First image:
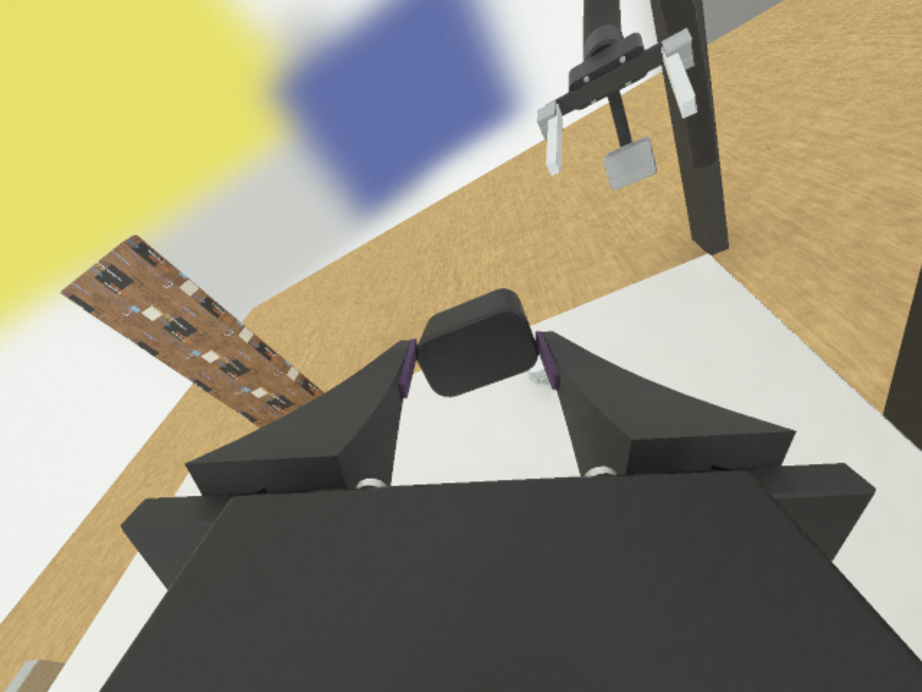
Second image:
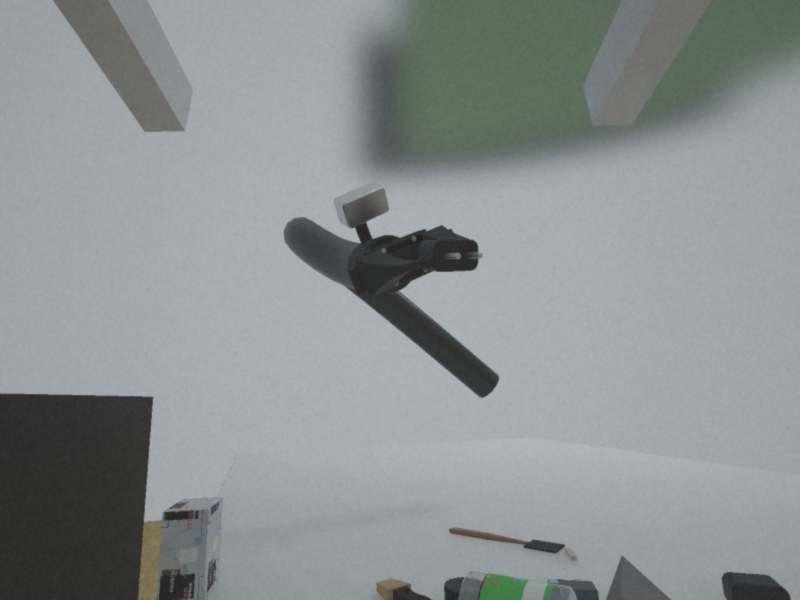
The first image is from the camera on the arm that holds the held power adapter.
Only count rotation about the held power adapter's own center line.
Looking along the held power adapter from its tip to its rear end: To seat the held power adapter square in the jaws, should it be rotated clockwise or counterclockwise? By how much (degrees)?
counterclockwise, 19°
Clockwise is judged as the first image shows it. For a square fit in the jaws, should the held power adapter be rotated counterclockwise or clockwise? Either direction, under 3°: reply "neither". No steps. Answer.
clockwise
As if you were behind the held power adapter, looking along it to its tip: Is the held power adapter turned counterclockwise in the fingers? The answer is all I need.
yes
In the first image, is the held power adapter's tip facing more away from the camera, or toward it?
away
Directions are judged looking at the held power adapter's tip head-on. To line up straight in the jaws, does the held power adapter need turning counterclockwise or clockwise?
counterclockwise
